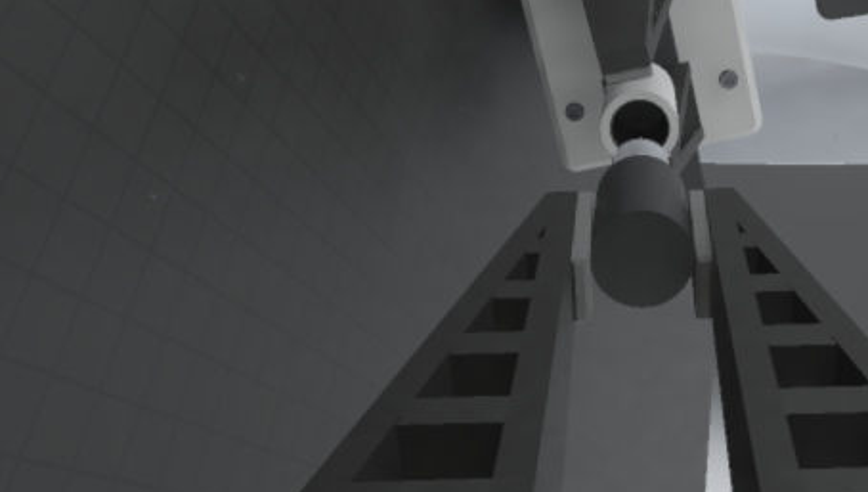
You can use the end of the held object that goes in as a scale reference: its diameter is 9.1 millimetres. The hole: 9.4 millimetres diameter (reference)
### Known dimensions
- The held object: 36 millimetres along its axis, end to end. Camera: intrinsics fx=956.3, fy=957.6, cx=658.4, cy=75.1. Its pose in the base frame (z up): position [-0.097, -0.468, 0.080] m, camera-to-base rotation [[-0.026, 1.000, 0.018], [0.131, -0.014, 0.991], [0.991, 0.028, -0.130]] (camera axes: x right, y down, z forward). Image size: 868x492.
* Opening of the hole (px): (639, 128)
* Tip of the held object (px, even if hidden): (640, 166)
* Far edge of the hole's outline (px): (639, 154)
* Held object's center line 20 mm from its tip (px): (641, 212)
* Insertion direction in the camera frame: [-0.02, -0.24, 0.97]
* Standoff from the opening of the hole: 13.8 mm
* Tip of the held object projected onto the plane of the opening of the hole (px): (640, 139)
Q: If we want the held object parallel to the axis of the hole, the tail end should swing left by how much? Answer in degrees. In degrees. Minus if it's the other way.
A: 0
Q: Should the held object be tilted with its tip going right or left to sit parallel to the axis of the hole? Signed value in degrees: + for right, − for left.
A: 0
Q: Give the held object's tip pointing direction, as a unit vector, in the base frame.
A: [-0.20, 0.97, -0.16]
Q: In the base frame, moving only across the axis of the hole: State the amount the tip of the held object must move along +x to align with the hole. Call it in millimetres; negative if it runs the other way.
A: -1.9
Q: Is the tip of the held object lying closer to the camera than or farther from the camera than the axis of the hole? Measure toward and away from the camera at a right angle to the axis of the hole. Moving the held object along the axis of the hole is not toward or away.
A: Farther
